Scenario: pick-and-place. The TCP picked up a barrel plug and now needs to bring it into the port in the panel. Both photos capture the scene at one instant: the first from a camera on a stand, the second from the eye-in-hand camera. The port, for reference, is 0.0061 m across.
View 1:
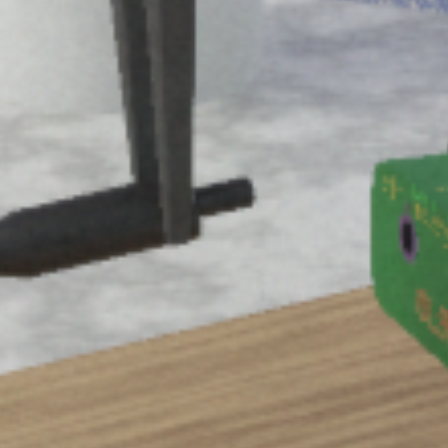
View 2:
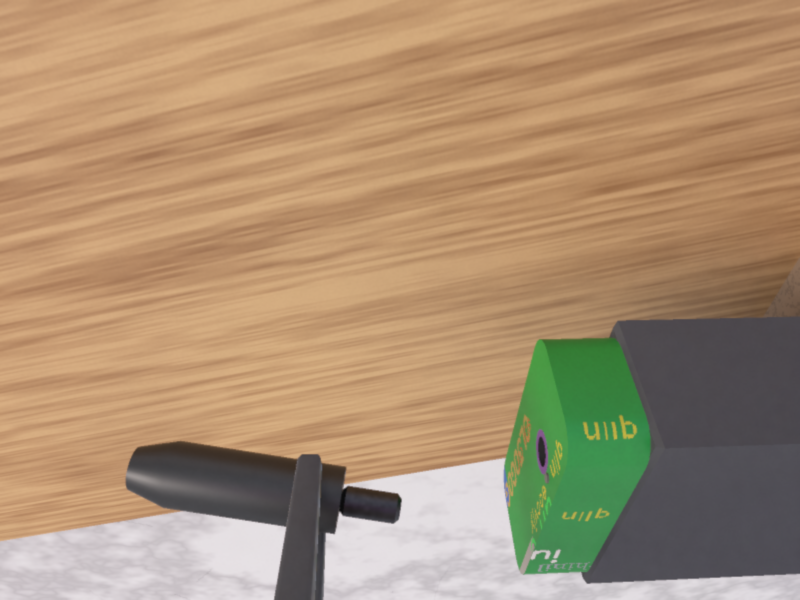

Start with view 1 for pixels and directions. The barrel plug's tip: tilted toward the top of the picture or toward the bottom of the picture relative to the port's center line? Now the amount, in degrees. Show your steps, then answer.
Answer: Tip at (252, 190)
30 mm back along its center line: (86, 229)
If it were straight, that would be at (88, 209)
The difference has a component of 19.0 px toward the bottom of the picture
At about 5.79 px/mm, that's 19.0 / 5.79 = 3.3 mm
Its tail end leans asin(3.3 / 30) = 6° that way, so its tip points toward the top of the picture
Answer: 6° up
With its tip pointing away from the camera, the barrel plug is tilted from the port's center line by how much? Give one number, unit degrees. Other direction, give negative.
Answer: -9
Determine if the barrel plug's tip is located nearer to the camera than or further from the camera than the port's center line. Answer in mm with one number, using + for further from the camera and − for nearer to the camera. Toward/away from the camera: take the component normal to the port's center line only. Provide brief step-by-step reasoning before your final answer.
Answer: View 1: tip at (252, 190), port at (407, 237)
View 2: tip at (400, 509), port at (541, 451)
Let g be the gap along the axis, d the offset away from view 1's camera, and s the offset downward in view 1
s ≈ -11.5 mm
In view 1 it looks 25.9 mm out along the axis: 0.93 g + 0.36 d = 25.9
In view 2 it looks 9.5 mm across the axis (down is positive): -0.78 d - 0.62 s = 9.5
Solving: g = 29.0 mm, d = -3.0 mm
Answer: -3.0
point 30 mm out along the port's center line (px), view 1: (249, 257)
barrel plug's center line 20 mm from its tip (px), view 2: (292, 492)
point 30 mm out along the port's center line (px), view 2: (391, 456)
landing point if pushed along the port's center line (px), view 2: (555, 503)
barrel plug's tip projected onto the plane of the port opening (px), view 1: (406, 172)
